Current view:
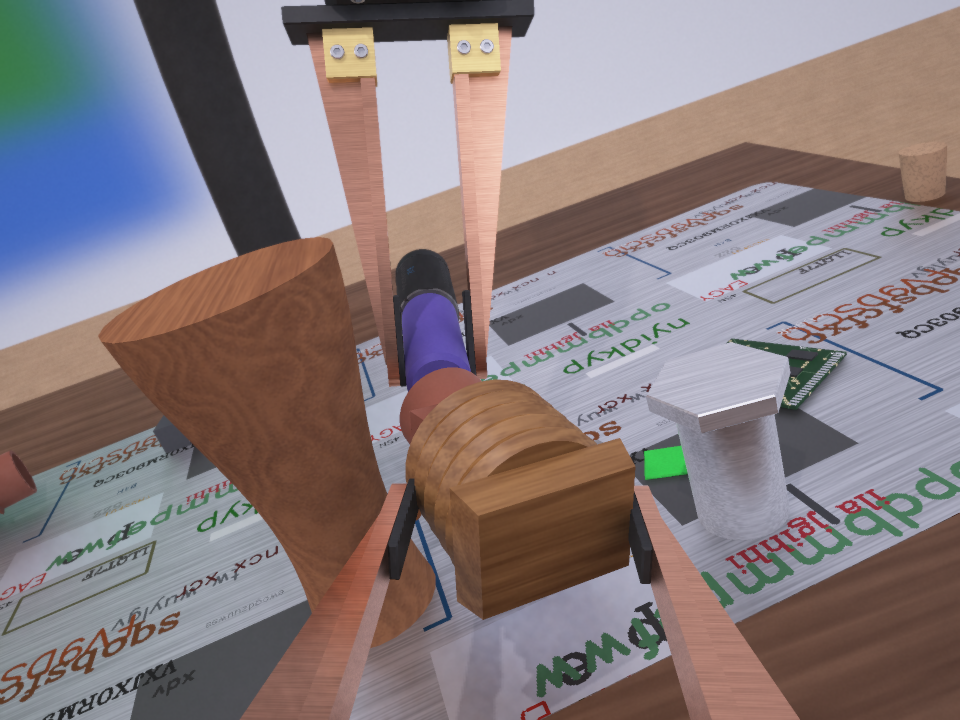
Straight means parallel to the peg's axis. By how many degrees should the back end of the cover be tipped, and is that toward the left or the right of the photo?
18°, toward the left.
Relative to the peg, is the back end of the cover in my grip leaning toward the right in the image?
Yes
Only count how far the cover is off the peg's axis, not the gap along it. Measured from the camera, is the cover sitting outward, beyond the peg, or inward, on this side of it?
Inward
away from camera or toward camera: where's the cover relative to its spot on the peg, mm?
toward camera, 4.5 mm
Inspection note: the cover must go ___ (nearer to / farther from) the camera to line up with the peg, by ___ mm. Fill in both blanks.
Farther from, 4.5 mm
